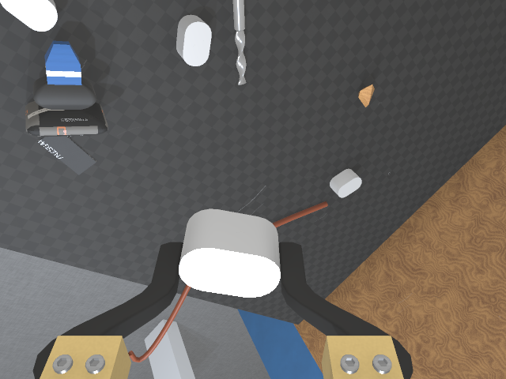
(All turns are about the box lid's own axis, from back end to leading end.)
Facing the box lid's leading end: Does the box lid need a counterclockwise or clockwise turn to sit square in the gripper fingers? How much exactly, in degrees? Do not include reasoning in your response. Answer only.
Clockwise, 13°

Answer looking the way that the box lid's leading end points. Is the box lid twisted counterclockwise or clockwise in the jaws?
Clockwise
